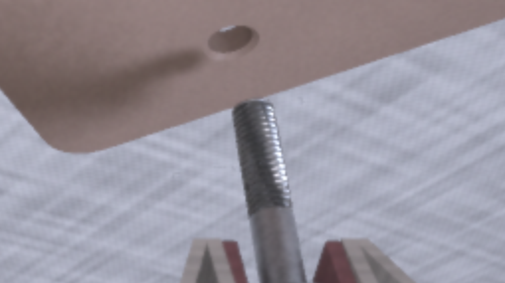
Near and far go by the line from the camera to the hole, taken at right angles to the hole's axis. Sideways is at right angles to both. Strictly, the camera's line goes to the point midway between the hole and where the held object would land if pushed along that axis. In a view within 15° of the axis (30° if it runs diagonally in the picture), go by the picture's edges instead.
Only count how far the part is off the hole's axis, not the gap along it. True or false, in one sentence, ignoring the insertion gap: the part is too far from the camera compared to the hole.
True, it is too far from the camera.
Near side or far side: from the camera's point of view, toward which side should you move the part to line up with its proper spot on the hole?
Near side
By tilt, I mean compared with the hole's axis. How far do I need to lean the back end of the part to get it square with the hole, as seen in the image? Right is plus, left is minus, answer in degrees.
4°
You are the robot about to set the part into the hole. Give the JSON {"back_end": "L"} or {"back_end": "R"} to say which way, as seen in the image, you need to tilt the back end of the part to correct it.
{"back_end": "R"}
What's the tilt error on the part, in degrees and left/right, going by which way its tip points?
4° right
